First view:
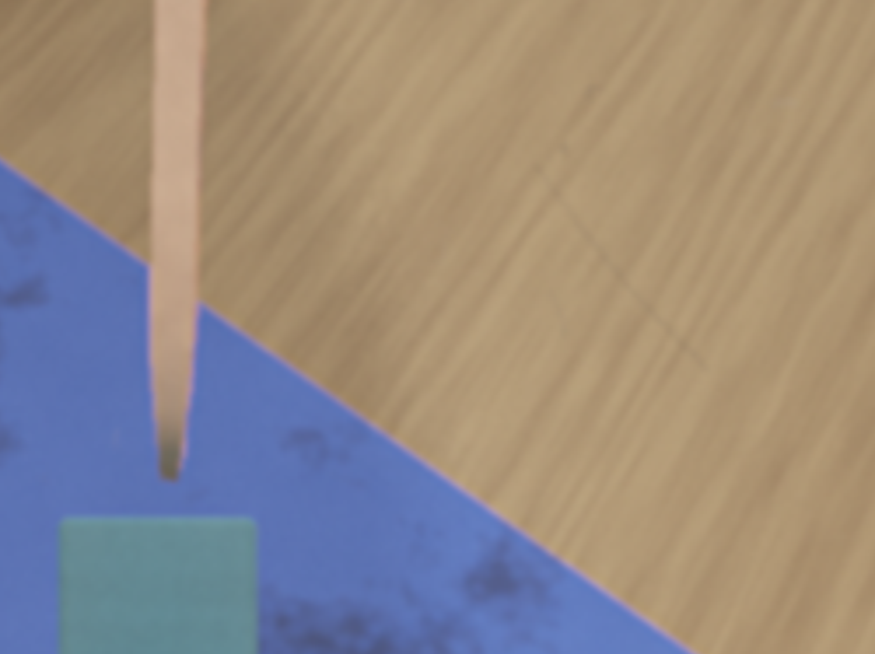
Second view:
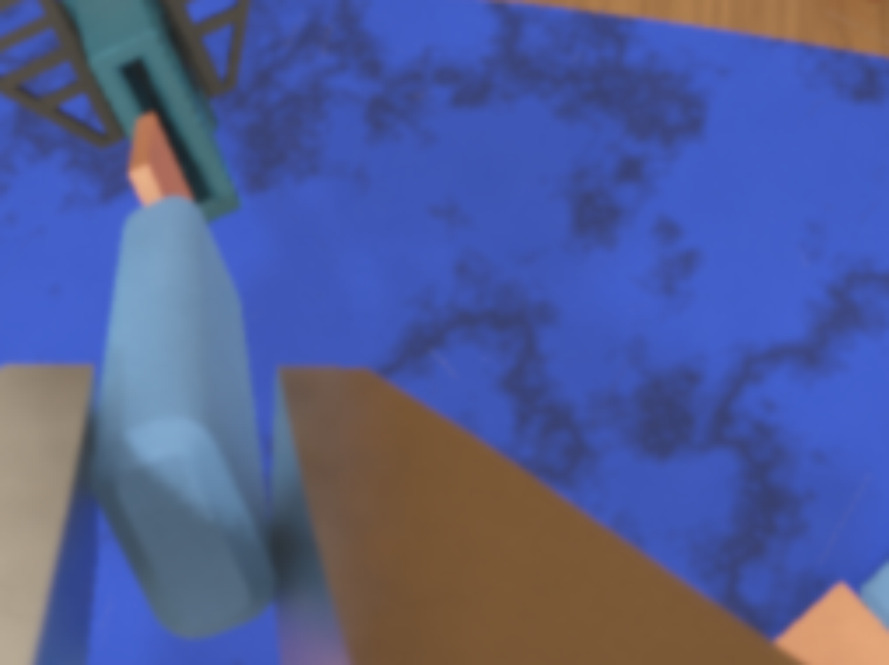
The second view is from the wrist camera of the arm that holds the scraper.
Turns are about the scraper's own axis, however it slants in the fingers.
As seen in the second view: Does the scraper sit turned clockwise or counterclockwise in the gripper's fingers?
counterclockwise

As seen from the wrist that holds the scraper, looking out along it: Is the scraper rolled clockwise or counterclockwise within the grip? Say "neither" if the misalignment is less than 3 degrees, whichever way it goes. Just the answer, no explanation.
counterclockwise
